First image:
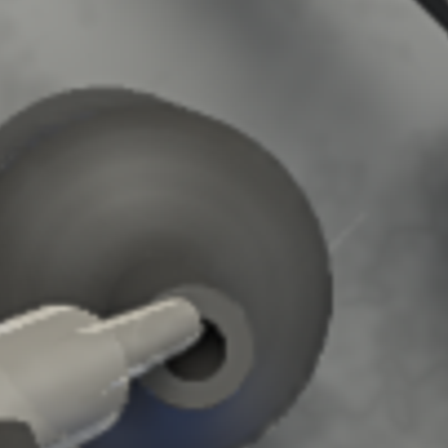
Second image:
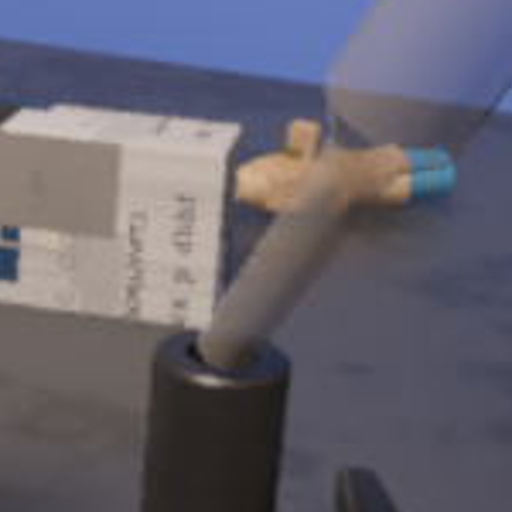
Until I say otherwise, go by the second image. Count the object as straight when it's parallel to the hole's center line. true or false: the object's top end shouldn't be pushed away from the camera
false
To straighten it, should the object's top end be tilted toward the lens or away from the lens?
Away from the lens, 15.2 degrees.
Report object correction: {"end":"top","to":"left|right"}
{"end":"top","to":"left"}
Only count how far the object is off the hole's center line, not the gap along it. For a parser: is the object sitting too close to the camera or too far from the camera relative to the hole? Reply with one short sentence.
It is too close to the camera.
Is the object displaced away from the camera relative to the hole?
No
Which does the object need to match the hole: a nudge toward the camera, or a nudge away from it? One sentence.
It needs a nudge away from the camera.
